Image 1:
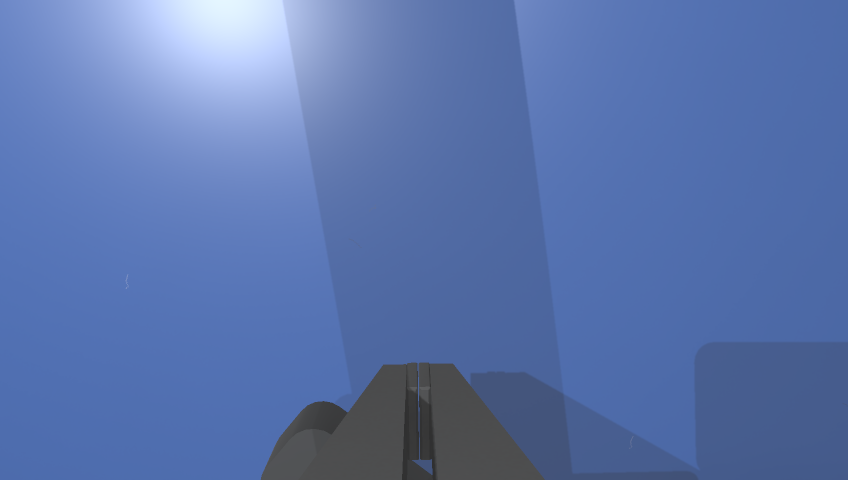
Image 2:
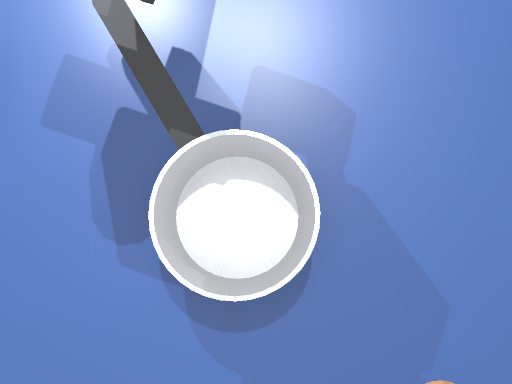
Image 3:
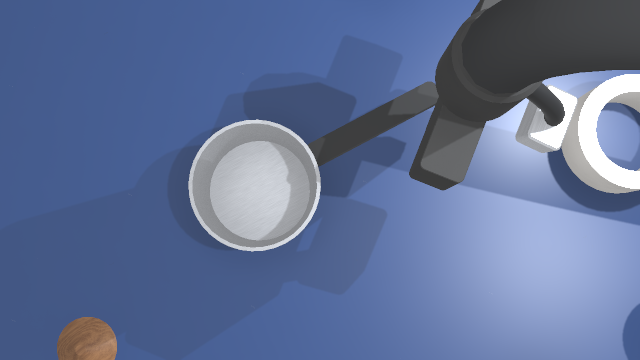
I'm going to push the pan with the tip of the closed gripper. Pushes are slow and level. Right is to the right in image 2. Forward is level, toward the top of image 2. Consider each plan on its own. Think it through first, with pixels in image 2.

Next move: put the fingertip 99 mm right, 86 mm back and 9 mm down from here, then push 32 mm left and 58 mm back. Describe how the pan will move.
Center of mass: [229, 205]
Path: [280, 108] to [237, 186]
The line of the push goes through the center of mass.
That leaves almost no lever to turn it.
Answer: It slides along with almost no turn.

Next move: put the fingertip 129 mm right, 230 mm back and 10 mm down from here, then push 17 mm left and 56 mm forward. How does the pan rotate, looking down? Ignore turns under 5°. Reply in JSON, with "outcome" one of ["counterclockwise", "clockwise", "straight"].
Center of mass: [229, 205]
Path: [321, 303] to [297, 225]
Looking along the push, its line passes 45 mm right of the center of mass.
Pushing on the right turns it counterclockwise.
Answer: {"outcome": "counterclockwise"}

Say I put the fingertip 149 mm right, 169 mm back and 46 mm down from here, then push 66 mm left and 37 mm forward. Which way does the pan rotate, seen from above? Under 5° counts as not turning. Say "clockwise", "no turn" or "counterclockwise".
Center of mass: [229, 205]
Path: [339, 220] to [258, 175]
Looking along the push, its line passes 33 mm right of the center of mass.
Pushing on the right turns it counterclockwise.
Answer: counterclockwise
